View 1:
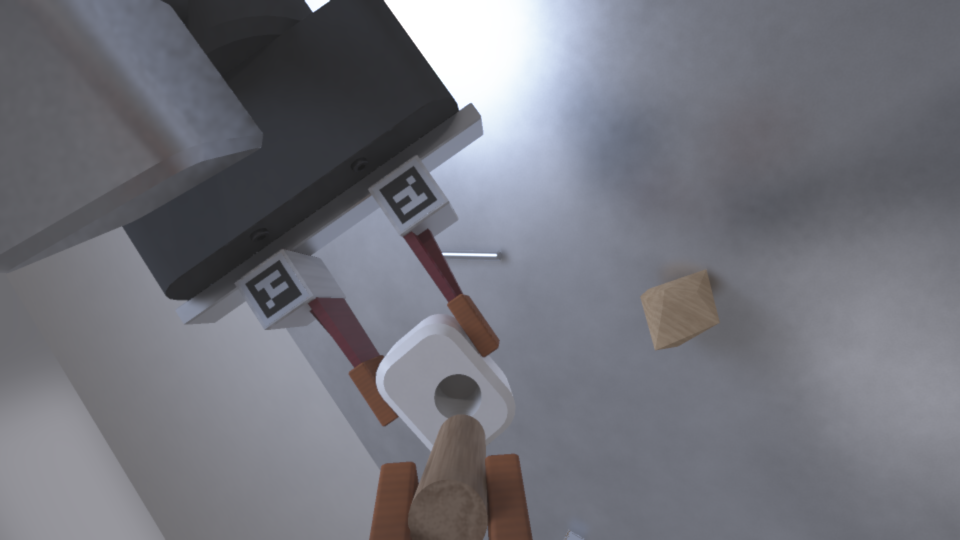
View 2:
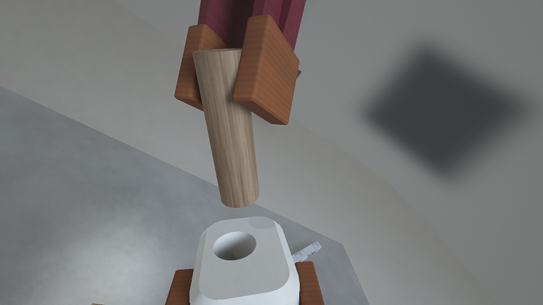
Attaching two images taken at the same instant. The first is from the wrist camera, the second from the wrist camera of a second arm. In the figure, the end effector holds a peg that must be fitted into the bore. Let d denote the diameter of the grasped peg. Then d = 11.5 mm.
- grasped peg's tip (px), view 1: [461, 438]
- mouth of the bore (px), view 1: [458, 397]
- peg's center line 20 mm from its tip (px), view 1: [456, 469]
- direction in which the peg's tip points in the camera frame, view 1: [-0.01, 0.07, 1.00]
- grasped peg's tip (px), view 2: [240, 195]
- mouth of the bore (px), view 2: [234, 244]
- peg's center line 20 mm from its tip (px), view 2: [231, 133]
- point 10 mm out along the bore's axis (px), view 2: [232, 216]
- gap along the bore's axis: 13.9 mm
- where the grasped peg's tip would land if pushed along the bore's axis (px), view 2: [243, 234]
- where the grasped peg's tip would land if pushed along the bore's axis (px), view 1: [461, 416]
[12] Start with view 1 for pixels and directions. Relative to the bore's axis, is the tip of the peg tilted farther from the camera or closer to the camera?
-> farther
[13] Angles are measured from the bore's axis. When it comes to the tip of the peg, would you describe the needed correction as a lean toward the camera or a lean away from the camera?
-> Toward
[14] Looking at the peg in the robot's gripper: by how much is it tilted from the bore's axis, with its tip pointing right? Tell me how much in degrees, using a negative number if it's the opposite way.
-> 3
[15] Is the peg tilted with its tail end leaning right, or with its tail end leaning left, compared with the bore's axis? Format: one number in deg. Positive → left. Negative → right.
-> 3
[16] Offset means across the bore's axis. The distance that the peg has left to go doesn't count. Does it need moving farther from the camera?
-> No.
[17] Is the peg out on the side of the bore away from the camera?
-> Yes
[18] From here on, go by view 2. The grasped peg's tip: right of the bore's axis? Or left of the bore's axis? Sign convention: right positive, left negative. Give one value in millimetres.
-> 2.7
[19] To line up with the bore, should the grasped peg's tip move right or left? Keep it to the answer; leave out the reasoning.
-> left
